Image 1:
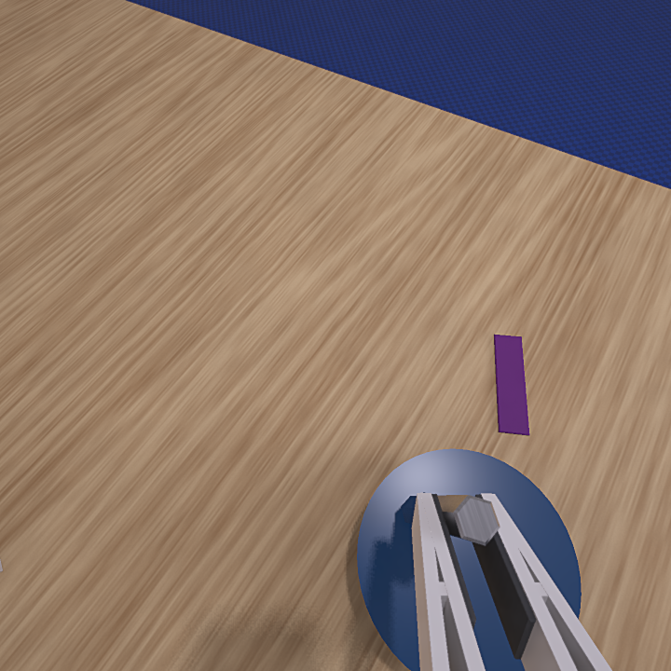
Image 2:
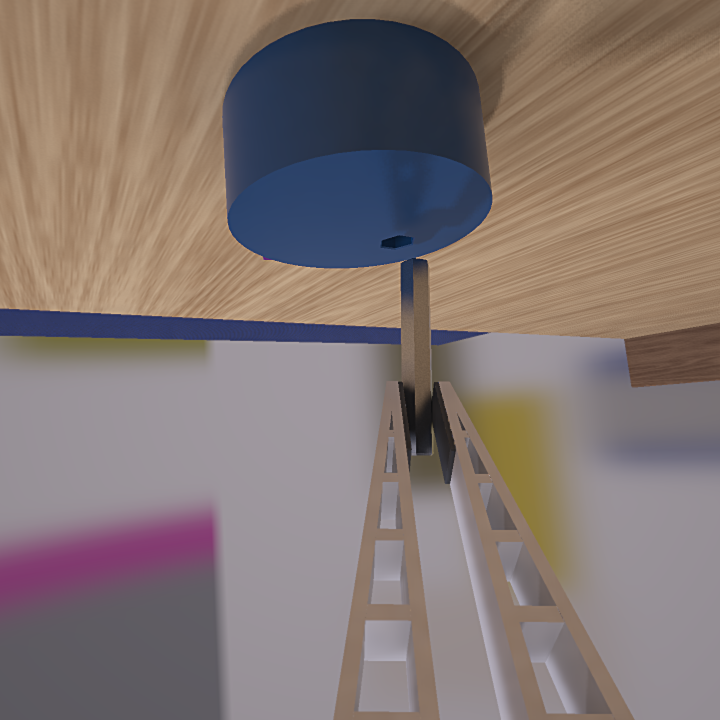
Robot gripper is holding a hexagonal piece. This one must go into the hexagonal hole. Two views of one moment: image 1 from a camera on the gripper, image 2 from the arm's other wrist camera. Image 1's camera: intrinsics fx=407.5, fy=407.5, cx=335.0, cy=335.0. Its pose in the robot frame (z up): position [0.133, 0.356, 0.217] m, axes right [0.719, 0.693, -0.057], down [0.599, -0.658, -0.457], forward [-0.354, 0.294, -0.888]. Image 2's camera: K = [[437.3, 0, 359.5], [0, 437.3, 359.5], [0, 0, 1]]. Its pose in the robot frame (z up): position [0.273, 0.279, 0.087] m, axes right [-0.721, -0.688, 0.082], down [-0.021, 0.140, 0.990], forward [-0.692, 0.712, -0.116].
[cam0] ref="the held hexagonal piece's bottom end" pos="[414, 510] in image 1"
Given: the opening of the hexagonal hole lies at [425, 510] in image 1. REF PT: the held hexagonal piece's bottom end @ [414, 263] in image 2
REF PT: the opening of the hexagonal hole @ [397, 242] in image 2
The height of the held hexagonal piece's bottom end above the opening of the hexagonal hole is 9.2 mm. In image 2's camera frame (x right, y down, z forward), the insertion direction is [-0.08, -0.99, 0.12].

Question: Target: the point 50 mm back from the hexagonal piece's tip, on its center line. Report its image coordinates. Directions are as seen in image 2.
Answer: [417, 390]

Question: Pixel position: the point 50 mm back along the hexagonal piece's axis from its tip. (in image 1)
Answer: [450, 515]

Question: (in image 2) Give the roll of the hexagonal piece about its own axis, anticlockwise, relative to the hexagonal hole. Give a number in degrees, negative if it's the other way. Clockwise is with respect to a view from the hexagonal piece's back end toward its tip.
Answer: 14.6

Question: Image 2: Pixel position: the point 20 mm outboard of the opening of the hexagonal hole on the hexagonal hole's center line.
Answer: [402, 292]

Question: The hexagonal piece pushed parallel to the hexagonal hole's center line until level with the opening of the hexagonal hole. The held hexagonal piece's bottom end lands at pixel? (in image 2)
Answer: [412, 240]

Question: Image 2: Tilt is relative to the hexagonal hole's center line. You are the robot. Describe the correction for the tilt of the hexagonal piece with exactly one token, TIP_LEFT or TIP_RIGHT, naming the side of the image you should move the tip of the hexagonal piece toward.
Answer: TIP_LEFT

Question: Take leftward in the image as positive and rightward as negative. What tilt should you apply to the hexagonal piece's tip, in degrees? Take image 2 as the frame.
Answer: 4.5°

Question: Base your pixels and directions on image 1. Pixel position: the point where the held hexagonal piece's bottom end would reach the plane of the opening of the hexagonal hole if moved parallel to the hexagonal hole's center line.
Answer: [411, 512]

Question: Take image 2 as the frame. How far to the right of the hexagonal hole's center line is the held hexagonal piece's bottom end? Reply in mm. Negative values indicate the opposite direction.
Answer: 6

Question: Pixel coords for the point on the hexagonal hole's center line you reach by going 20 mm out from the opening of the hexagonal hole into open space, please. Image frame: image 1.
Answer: [432, 506]

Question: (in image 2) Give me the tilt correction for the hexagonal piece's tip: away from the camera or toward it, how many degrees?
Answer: Toward the camera, 6.2°

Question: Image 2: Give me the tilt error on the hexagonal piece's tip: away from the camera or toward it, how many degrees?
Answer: Away from the camera, 6.2°
